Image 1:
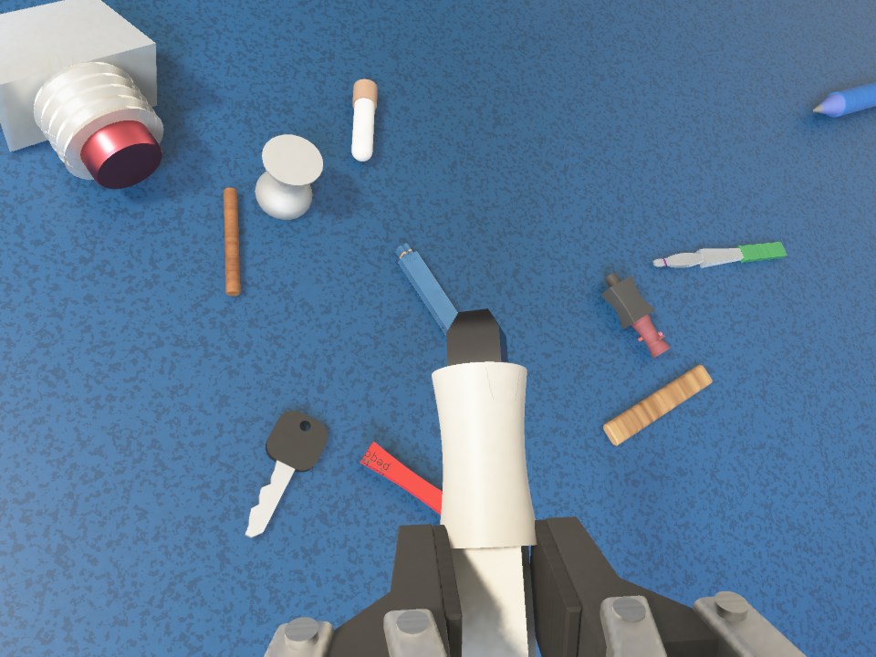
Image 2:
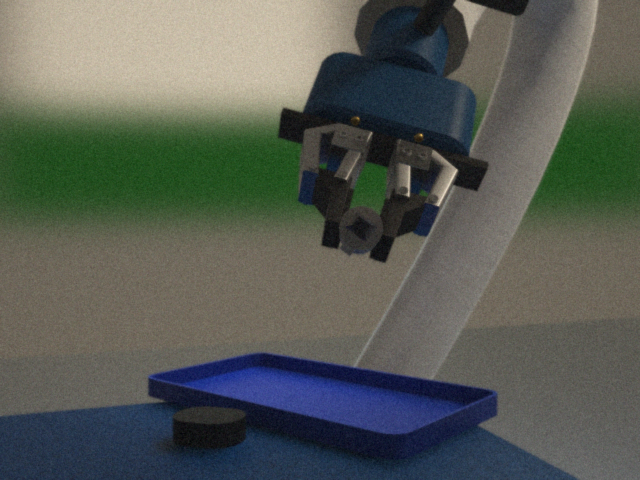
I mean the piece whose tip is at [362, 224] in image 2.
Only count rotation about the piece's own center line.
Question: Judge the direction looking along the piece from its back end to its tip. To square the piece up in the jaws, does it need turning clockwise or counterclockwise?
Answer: clockwise
